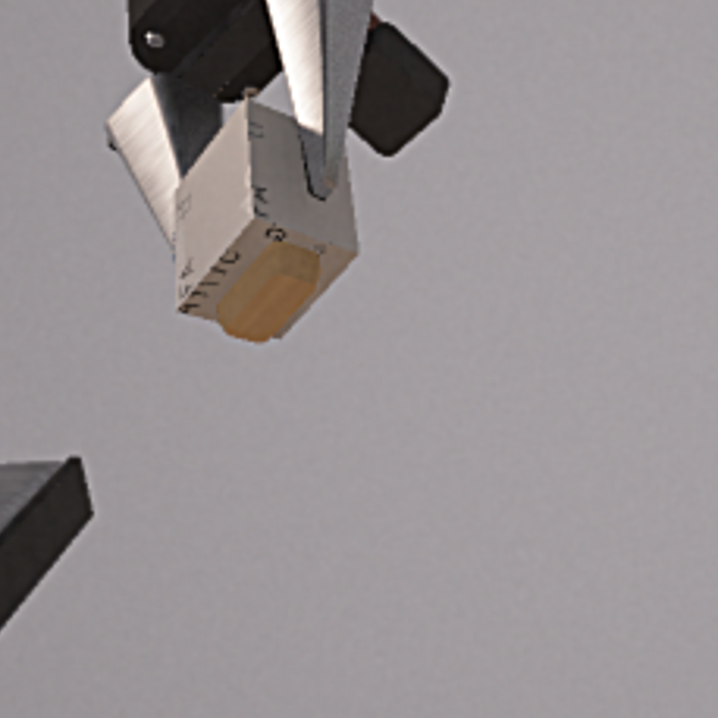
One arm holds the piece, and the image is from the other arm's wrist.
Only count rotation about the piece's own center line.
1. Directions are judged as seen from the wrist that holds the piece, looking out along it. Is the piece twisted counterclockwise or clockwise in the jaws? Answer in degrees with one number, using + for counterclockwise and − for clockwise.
-8.5
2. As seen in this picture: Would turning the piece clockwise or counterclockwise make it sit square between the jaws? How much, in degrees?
clockwise, 8.5°
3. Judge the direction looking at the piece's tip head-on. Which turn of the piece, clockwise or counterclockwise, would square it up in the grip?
clockwise
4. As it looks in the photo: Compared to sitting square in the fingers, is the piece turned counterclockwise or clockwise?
counterclockwise
